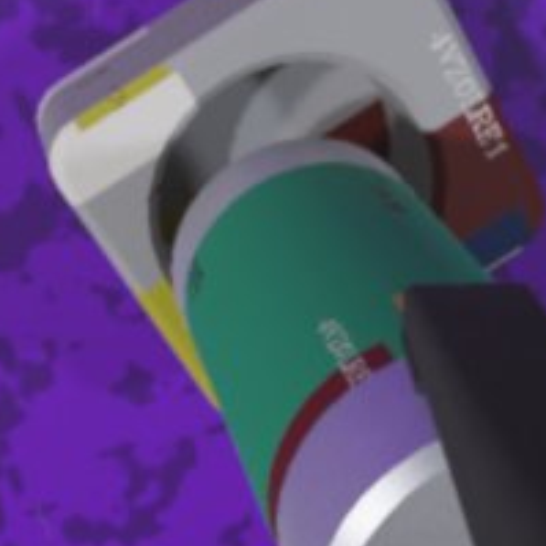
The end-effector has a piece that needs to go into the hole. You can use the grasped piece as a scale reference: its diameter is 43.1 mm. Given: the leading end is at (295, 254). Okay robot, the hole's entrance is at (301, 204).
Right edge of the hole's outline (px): (435, 193)
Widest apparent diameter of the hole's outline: 286 px
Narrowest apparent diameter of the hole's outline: 256 px
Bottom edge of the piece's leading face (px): (292, 354)
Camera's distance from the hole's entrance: 22.4 cm
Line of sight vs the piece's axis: 29.6°
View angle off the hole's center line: 25.8°
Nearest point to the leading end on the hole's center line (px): (311, 216)
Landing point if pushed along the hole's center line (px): (285, 240)
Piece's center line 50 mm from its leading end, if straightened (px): (393, 394)
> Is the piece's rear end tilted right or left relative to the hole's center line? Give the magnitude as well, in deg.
0.0°
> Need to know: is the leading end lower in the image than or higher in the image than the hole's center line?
Lower
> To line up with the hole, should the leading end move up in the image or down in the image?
Up
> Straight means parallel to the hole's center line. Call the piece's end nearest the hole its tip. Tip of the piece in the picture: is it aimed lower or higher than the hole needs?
higher
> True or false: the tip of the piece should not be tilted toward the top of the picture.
True
